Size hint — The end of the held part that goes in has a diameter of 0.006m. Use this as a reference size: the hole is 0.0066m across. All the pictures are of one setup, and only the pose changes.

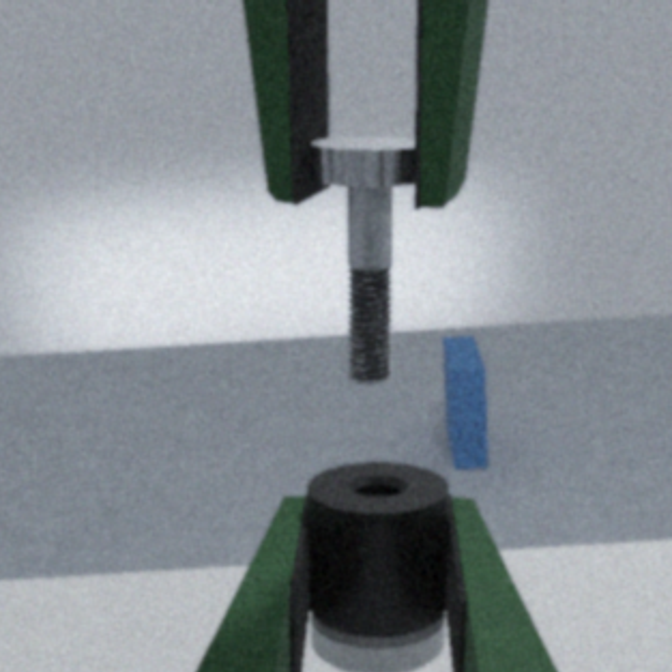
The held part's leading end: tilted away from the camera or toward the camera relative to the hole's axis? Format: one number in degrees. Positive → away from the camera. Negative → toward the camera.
0
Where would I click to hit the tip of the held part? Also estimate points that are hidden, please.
[369, 378]

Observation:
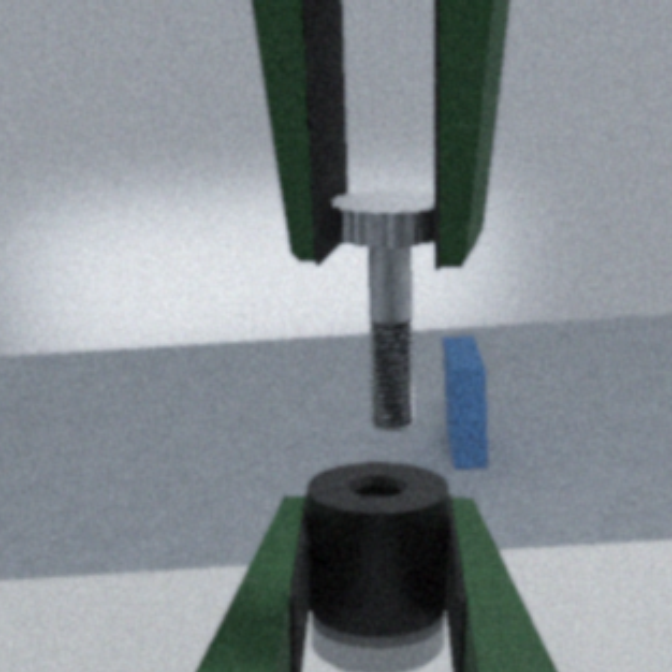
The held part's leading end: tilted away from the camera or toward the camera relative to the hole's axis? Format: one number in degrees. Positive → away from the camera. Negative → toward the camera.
3
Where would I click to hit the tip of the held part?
[392, 424]

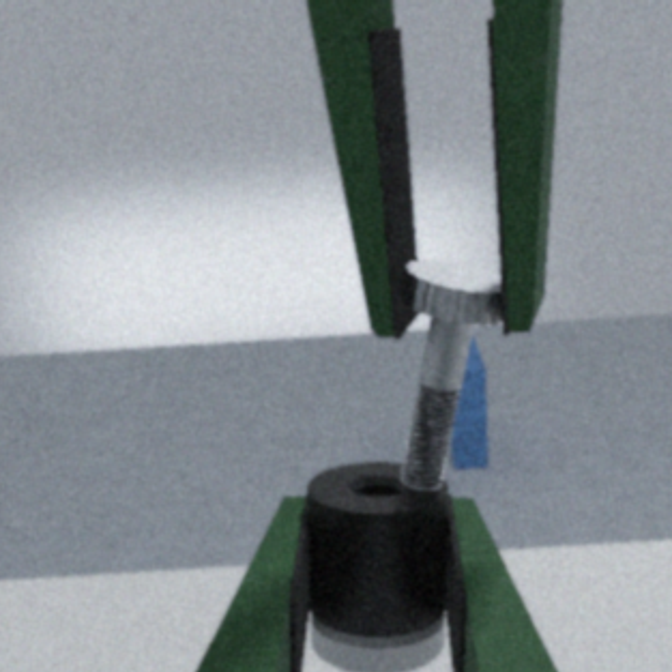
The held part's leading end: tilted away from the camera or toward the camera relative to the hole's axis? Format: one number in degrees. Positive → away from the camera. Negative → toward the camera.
3
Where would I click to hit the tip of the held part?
[420, 483]

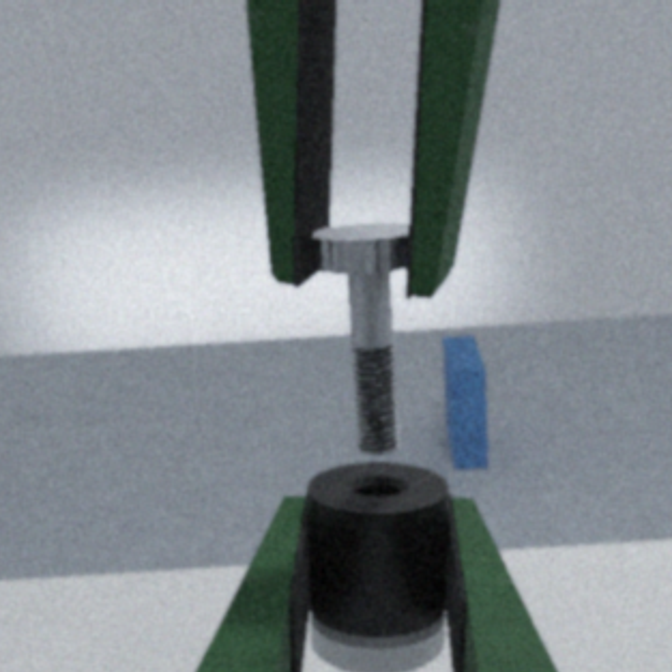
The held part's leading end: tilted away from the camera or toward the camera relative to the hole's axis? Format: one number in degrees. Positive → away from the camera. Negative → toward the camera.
-1
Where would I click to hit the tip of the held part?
[378, 448]

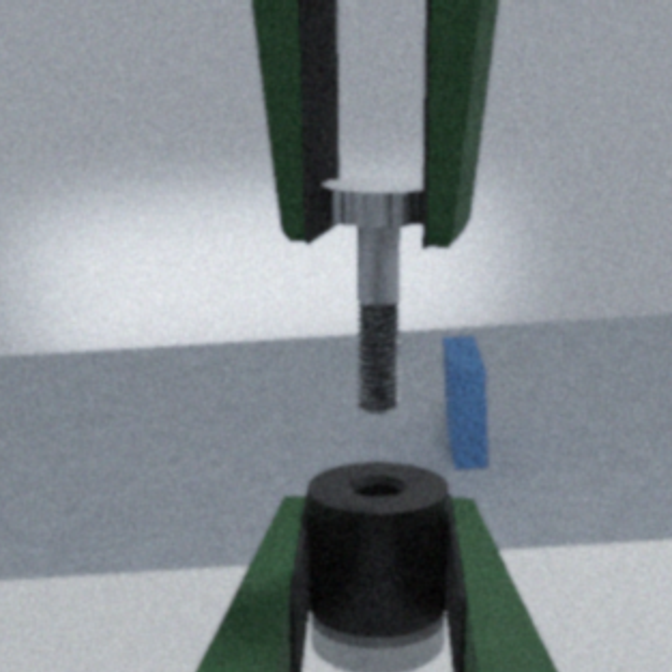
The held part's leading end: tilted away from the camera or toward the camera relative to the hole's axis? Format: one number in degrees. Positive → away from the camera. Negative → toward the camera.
0
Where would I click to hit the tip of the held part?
[378, 408]

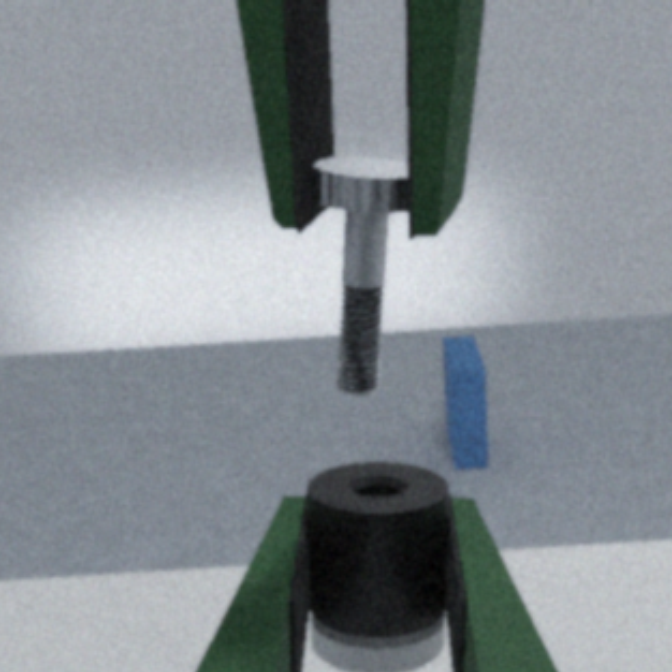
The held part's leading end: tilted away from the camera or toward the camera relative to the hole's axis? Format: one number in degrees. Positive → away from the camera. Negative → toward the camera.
3
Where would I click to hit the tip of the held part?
[357, 388]
